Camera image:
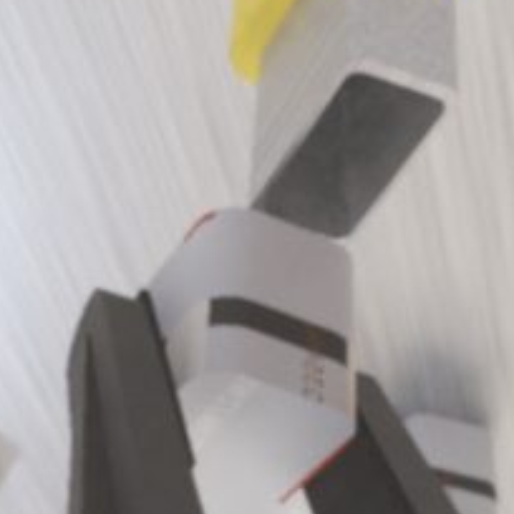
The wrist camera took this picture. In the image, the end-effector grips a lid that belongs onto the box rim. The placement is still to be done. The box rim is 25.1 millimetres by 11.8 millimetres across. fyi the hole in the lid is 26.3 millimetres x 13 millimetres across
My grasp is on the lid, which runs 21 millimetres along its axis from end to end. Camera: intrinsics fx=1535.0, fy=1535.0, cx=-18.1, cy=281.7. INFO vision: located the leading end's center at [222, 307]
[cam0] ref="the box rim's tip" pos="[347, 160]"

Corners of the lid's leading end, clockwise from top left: [217, 193], [371, 253], [226, 403], [89, 354]
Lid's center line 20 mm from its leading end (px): [211, 463]
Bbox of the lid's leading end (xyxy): [89, 193, 371, 403]
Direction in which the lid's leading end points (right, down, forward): [0.15, -0.76, 0.63]
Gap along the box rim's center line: 6.4 mm
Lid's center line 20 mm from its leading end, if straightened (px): [208, 461]

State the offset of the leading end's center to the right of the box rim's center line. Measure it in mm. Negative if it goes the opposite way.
-11.9

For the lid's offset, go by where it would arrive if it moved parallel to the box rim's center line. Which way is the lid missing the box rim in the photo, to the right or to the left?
It's missing it to the left.

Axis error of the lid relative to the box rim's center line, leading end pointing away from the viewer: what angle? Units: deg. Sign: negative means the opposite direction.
-1

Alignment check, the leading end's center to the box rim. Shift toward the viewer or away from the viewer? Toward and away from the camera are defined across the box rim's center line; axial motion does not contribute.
Toward

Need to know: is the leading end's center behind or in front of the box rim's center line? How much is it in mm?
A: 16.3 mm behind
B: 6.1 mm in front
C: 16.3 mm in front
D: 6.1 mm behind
A

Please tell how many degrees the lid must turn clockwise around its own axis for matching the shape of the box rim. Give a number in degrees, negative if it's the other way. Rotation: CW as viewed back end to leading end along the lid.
-5

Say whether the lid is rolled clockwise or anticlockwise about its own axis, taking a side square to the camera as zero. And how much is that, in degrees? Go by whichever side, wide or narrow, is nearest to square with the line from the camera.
Clockwise, 26 deg

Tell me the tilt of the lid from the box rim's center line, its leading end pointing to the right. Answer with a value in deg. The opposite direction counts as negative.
-1

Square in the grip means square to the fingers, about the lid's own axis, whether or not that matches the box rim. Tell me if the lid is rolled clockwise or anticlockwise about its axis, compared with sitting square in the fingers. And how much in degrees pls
Clockwise, 5 deg
